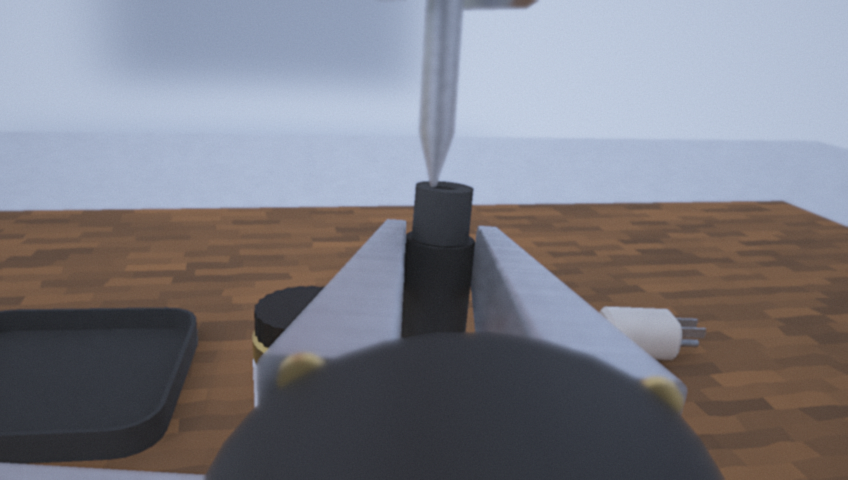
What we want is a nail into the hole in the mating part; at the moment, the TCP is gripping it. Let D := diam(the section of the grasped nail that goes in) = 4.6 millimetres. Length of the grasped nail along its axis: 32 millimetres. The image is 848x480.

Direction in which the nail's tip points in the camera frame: [-0.06, 0.96, 0.27]
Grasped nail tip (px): (433, 185)
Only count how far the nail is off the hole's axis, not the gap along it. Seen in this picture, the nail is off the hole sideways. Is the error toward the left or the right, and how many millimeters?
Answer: Toward the left, 1.9 mm
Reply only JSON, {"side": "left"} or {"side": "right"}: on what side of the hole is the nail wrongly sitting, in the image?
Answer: {"side": "left"}
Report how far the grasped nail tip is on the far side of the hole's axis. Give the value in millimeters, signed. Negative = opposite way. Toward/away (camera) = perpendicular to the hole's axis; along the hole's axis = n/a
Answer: -61.8
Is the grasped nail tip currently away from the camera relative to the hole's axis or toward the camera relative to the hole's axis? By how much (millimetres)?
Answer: 61.8 mm toward
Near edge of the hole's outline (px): (444, 189)
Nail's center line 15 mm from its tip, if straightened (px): (443, 64)
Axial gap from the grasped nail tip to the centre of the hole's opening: 12.0 mm
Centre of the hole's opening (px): (444, 186)
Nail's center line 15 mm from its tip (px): (440, 64)
